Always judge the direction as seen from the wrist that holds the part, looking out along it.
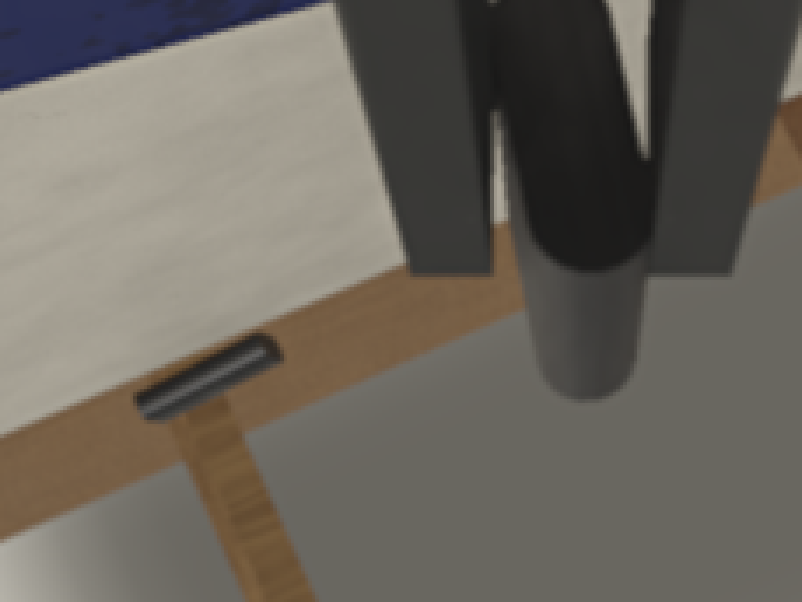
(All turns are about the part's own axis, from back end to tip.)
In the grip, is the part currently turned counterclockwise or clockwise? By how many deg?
11 degrees counterclockwise
